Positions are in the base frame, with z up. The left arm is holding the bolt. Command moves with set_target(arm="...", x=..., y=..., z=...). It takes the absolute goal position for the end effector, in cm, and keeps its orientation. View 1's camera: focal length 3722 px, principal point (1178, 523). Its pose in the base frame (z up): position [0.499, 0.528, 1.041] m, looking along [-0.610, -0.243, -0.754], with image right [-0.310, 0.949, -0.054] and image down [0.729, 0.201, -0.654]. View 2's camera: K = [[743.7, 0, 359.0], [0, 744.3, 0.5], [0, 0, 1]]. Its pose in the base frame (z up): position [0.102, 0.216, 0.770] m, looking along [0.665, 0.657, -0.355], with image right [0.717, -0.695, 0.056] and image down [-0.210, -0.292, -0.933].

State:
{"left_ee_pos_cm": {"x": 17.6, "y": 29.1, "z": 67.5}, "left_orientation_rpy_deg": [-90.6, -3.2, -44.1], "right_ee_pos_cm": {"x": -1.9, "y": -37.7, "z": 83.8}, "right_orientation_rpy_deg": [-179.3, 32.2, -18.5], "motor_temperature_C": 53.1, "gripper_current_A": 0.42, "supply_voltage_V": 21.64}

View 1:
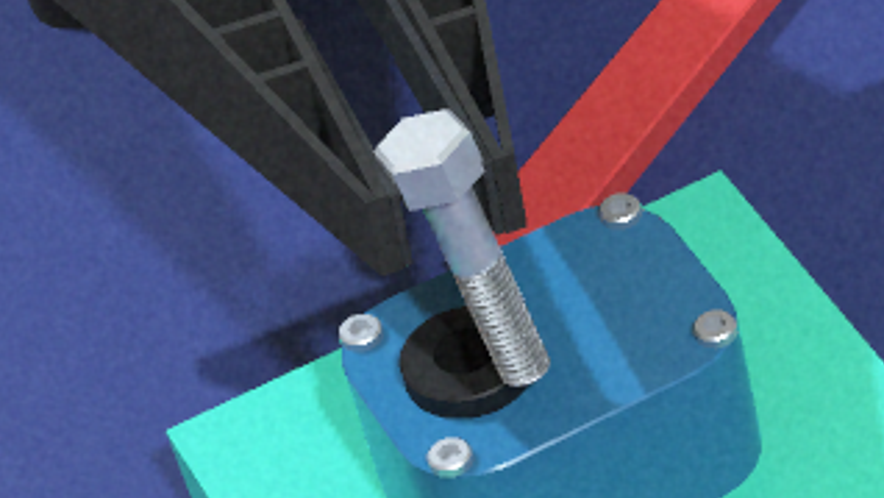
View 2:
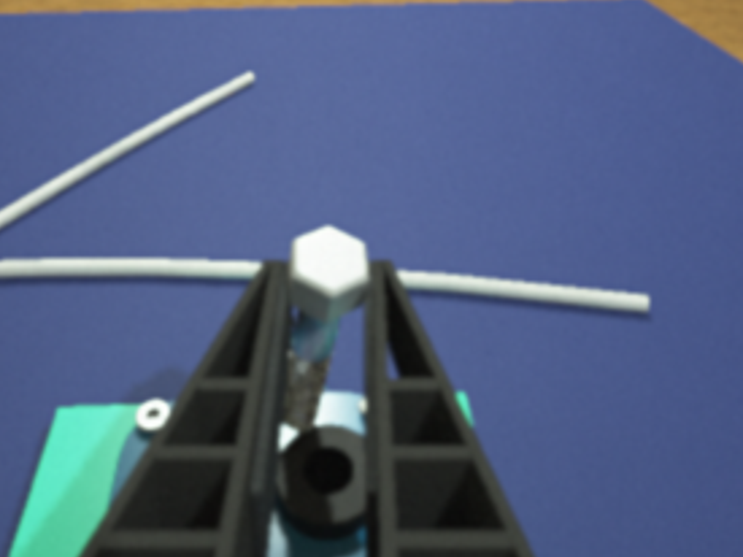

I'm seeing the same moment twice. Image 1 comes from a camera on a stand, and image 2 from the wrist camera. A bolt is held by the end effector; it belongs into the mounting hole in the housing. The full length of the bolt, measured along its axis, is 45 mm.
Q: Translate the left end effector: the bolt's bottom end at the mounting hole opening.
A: set_target(arm="left", x=17.3, y=27.9, z=67.3)
